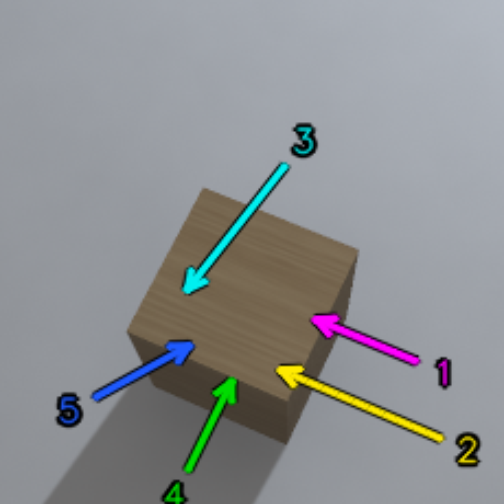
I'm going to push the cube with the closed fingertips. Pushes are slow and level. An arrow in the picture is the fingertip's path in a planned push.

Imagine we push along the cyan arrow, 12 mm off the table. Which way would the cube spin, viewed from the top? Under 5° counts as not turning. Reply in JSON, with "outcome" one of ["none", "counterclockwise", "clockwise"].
{"outcome": "counterclockwise"}
